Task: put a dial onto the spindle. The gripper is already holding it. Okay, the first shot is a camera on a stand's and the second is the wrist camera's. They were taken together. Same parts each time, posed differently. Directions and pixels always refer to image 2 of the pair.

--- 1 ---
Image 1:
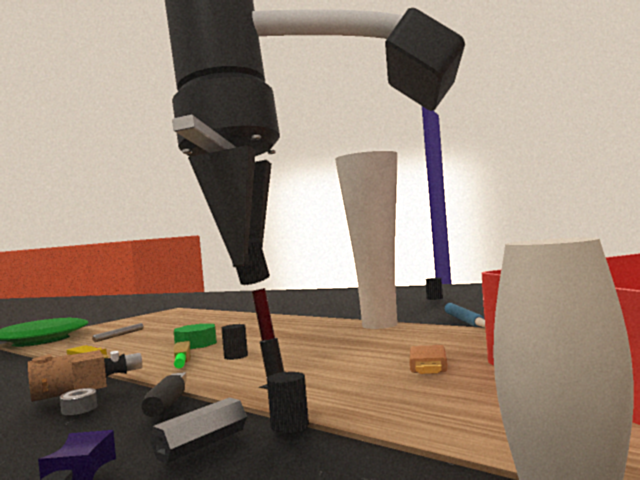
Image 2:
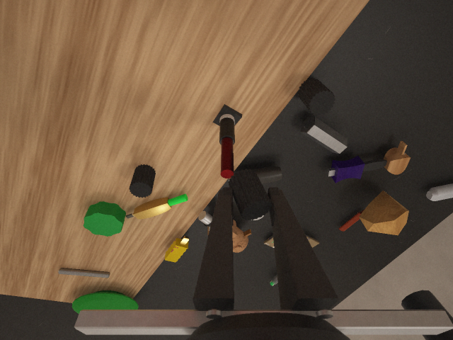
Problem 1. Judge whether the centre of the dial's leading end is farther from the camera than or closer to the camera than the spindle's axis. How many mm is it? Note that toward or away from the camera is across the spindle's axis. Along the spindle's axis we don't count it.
1.4 mm closer

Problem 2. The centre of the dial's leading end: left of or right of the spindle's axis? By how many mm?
8.8 mm right

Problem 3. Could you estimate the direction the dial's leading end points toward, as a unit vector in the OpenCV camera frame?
[-0.30, -0.71, 0.64]

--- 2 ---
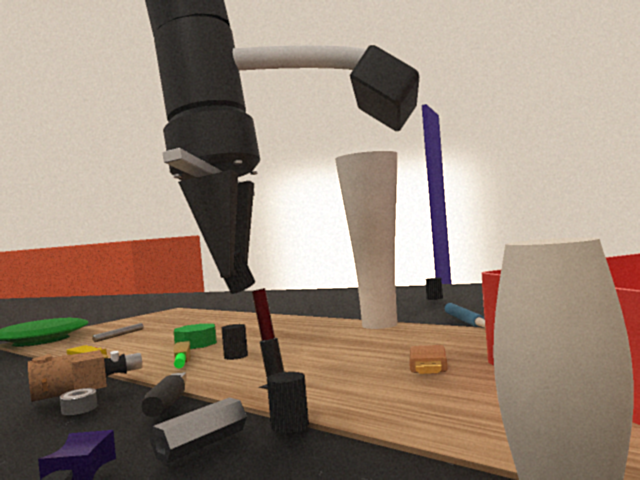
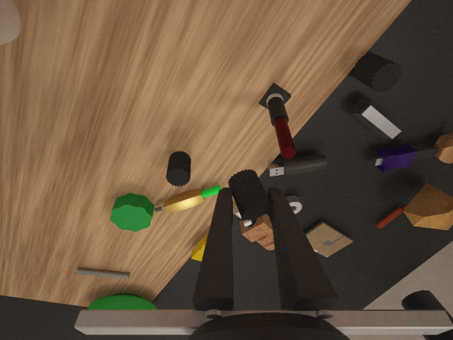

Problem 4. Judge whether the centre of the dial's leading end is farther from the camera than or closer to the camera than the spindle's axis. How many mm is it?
10.6 mm farther

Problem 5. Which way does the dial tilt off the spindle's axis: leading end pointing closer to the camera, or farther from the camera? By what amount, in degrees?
13 degrees closer

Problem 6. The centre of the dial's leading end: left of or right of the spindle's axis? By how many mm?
27.1 mm left

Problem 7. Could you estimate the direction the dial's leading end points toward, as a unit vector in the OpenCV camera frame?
[-0.32, -0.78, 0.53]
